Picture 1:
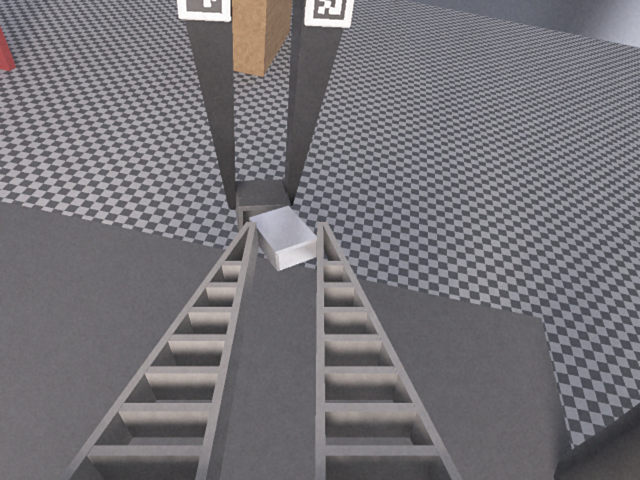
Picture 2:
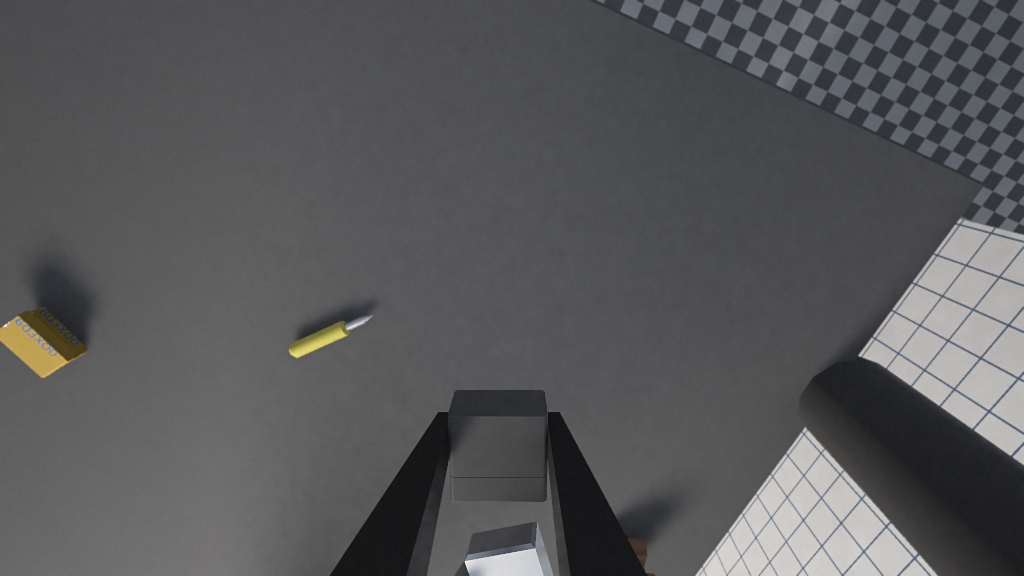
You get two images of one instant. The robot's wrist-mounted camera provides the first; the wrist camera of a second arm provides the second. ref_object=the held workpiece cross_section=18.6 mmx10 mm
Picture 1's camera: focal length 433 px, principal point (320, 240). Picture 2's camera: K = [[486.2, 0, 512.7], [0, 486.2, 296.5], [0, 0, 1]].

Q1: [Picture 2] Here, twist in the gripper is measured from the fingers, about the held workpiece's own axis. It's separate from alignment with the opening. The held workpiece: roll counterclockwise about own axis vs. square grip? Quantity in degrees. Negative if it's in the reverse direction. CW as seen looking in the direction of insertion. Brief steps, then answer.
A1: Across its leading end, its midline runs from (470, 543) to (531, 532)
Square in the fingers, that would run from (470, 543) to (531, 532)
So it's rolled about 0°
Answer: 0
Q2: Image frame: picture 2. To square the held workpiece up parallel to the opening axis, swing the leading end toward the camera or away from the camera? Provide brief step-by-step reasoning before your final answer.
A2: Leading end at (500, 538)
10 mm back along its center line: (511, 570)
If it were straight, that would be at (501, 570)
The difference has a component of 1.3 px toward the camera
At about 2.88 px/mm, that's 1.3 / 2.88 = 0.5 mm
Its rear end leans asin(0.5 / 10) = 3° that way, so its leading end points away from the camera
Answer: toward
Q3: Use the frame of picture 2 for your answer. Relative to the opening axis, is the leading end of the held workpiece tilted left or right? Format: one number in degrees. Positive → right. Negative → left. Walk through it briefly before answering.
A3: Leading end at (500, 538)
10 mm back along its center line: (511, 570)
If it were straight, that would be at (501, 570)
The difference has a component of 10.3 px right
At about 3.77 px/mm, that's 10.3 / 3.77 = 2.7 mm
Its rear end leans asin(2.7 / 10) = 16° that way, so its leading end points left
Answer: -16
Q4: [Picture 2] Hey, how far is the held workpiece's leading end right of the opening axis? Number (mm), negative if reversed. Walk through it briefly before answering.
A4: Leading end at (500, 538), opening at (499, 484)
Gap along the axis ≈ 10.7 mm
Pushed straight in, it lands at (500, 501)
Its miss has a component of 1.2 px right
Scale that way ≈ 3.79 px/mm
Offset = 1.2 / 3.79 = 0.3 mm
Answer: 0.3
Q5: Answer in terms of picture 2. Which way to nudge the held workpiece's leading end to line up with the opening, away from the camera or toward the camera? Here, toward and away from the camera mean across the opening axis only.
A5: away
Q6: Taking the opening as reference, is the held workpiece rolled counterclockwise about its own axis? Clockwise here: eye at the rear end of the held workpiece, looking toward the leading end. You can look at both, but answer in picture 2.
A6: yes
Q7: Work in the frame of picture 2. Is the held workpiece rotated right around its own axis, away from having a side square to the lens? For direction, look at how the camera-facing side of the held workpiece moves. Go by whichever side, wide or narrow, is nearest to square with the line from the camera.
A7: no
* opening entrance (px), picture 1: (264, 220)
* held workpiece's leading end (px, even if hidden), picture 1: (269, 219)
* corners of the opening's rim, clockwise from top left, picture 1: (242, 210), (286, 208), (285, 228), (243, 231)
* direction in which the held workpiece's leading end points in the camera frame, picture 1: [-0.49, -0.53, 0.69]
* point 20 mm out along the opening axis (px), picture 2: (499, 548)
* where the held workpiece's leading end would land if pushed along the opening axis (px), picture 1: (266, 206)
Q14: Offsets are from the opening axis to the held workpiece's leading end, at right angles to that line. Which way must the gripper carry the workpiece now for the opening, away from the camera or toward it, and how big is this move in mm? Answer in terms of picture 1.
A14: Away from the camera, 7.3 mm.
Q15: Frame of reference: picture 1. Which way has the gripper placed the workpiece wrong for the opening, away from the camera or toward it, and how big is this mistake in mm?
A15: Toward the camera, 7.3 mm.
